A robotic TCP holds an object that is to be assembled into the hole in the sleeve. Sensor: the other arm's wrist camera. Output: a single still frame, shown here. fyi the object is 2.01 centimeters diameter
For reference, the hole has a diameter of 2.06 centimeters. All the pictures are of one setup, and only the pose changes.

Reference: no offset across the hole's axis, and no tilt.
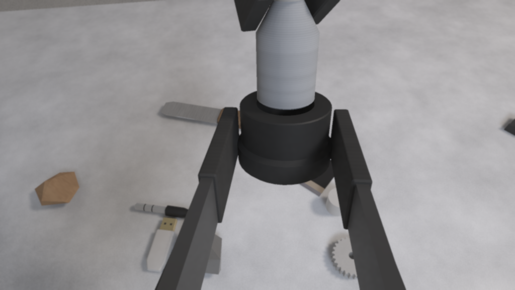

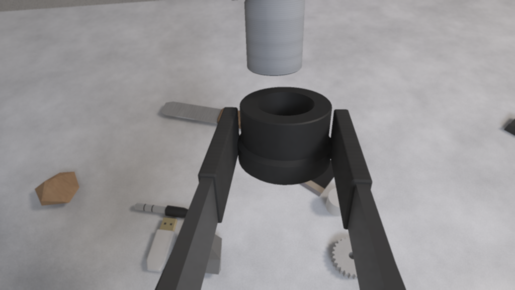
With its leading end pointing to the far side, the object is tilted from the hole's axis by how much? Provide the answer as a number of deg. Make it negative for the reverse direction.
0.5

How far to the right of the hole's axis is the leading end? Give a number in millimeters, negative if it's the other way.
-4.2

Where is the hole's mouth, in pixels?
[285, 103]

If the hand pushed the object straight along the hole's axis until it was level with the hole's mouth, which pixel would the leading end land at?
[274, 91]

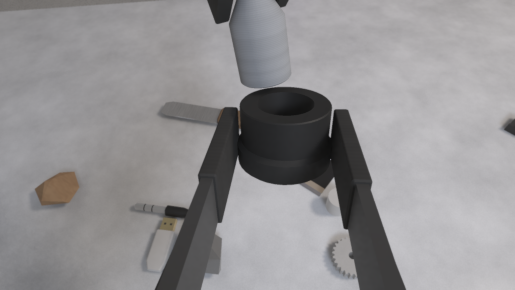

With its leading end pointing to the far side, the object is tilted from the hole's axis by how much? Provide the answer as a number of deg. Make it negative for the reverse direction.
3.6

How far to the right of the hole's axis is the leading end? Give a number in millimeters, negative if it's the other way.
-7.3

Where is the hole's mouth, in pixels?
[285, 103]

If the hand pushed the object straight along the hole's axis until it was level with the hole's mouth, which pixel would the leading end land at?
[265, 86]

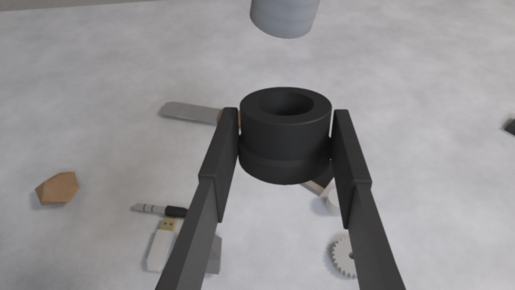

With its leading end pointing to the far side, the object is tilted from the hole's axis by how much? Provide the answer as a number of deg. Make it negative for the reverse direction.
21.0

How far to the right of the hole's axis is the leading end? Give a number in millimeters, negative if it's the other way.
-2.3

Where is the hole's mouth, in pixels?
[285, 103]

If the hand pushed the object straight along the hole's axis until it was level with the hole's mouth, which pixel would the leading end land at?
[279, 100]

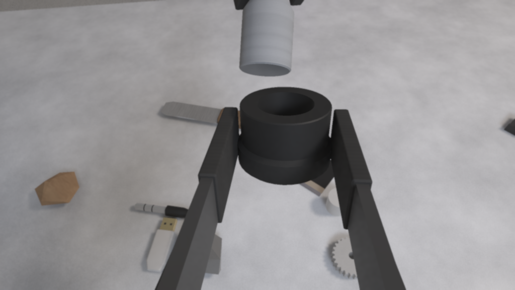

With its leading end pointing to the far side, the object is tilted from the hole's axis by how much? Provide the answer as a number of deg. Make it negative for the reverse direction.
-32.6

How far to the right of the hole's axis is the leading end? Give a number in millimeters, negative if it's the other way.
-7.7

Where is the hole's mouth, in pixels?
[285, 103]

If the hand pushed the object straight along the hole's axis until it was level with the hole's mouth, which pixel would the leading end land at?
[265, 86]

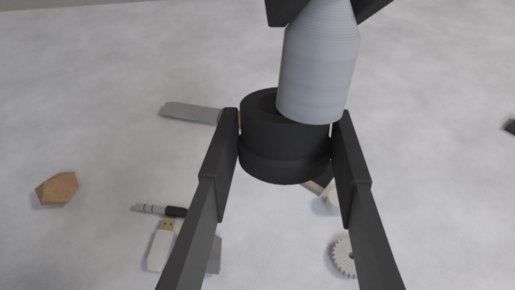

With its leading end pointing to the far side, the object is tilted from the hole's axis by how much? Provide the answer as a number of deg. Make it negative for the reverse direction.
0.8

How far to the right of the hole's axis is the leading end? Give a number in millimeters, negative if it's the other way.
7.6

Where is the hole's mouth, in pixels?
[285, 103]

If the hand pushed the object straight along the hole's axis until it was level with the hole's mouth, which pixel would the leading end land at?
[307, 124]

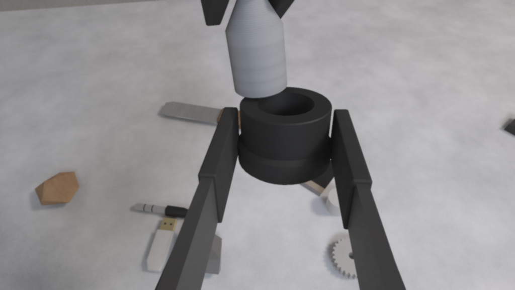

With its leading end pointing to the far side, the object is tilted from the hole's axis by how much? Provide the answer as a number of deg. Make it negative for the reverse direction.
2.2

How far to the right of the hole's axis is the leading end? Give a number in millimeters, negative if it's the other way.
-9.0

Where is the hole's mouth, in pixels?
[285, 103]

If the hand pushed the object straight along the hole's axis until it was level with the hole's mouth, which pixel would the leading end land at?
[261, 91]

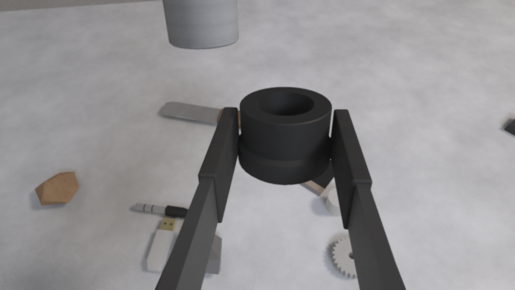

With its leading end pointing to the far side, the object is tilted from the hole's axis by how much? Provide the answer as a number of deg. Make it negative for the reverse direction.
0.0

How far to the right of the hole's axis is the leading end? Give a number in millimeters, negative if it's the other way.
-25.2

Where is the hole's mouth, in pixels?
[285, 103]

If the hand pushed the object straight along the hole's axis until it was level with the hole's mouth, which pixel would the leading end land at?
[212, 115]
